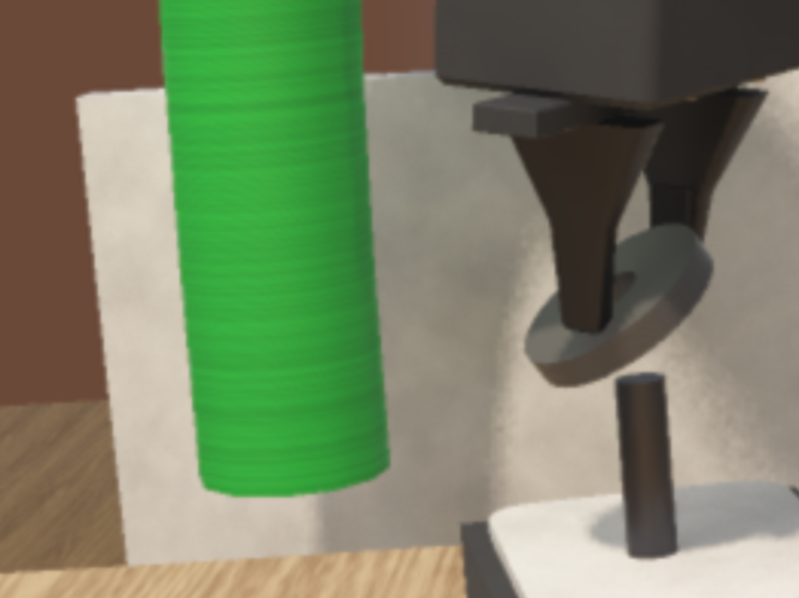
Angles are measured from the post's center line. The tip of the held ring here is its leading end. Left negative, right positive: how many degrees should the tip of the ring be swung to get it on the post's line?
-30°

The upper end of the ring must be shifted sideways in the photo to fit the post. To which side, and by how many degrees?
Right, 30°

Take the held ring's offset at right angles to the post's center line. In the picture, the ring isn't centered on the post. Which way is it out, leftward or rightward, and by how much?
Leftward, 2 mm

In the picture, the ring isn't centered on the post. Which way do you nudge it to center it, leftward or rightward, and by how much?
Rightward, 2 mm

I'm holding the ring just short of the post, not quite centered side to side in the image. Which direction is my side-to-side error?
Leftward.

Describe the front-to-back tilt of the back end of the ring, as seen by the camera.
Leaning toward the camera

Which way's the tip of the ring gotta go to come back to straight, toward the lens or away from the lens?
Toward

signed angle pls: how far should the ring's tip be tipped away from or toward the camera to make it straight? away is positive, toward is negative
-16°
